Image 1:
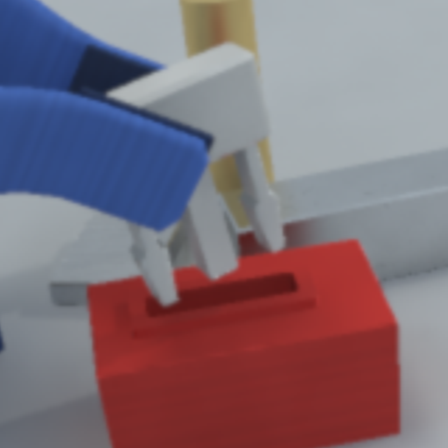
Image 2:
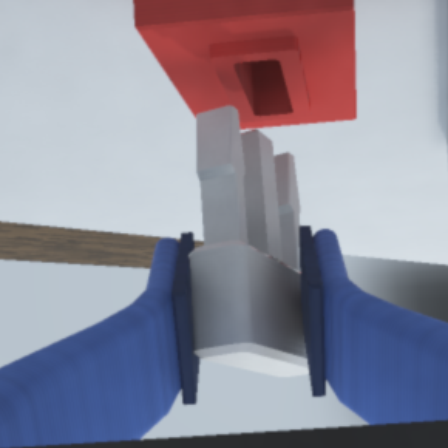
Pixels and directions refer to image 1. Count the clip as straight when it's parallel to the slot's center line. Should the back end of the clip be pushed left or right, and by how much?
Right, 8.0°
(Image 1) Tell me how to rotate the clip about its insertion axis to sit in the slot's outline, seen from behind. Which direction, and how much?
Clockwise, 18.1 degrees
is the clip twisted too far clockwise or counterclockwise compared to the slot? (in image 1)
counterclockwise
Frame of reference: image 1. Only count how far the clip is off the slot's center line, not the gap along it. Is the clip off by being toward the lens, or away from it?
Toward the lens, 3.2 mm.
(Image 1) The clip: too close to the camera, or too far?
Too close
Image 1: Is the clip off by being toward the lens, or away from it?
Toward the lens, 3.2 mm.
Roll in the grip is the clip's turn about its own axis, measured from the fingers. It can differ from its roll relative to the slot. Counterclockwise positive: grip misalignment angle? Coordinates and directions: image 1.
+24.4°
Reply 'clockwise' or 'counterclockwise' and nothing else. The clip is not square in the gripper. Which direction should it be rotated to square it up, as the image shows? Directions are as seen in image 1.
clockwise
